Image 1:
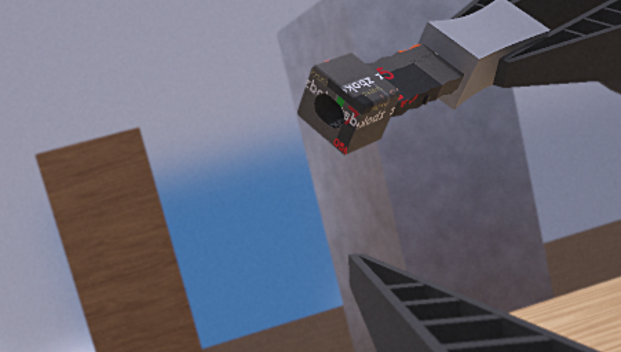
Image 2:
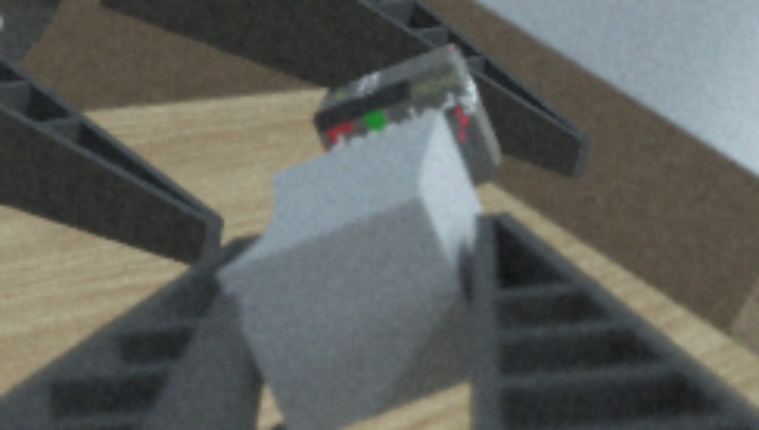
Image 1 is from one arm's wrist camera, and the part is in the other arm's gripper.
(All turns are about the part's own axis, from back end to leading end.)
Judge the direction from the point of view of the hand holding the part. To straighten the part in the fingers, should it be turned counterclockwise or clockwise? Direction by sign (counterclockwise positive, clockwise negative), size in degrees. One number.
-16

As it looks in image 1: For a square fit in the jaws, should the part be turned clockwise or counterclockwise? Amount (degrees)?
counterclockwise, 16°

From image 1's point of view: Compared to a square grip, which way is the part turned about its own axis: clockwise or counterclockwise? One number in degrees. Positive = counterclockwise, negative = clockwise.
-16

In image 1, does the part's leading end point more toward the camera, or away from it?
toward

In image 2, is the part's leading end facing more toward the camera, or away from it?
away
